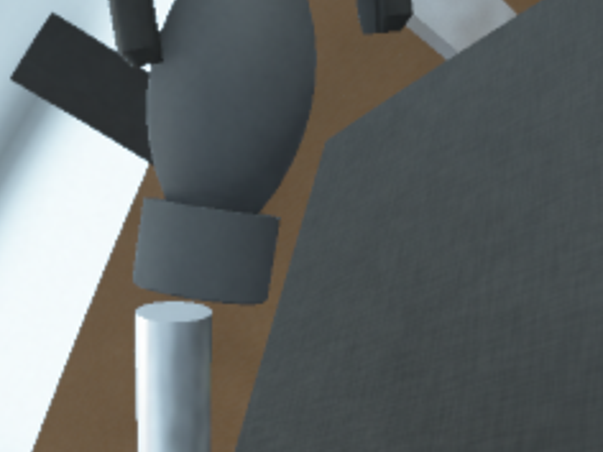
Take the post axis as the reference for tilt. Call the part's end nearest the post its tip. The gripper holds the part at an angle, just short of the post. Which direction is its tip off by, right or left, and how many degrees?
Left, 8 degrees
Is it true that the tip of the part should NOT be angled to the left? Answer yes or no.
yes
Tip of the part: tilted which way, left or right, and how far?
8° to the left
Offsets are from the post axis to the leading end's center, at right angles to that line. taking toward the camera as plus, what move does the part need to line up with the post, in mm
-11.4 mm
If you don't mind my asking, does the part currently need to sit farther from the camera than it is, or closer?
farther
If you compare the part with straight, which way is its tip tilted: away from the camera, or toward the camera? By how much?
Toward the camera, 7 degrees
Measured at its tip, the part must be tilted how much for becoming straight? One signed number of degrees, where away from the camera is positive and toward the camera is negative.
+7°
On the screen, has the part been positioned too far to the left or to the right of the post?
It has been positioned too far to the right.
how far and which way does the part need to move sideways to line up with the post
3.3 mm left
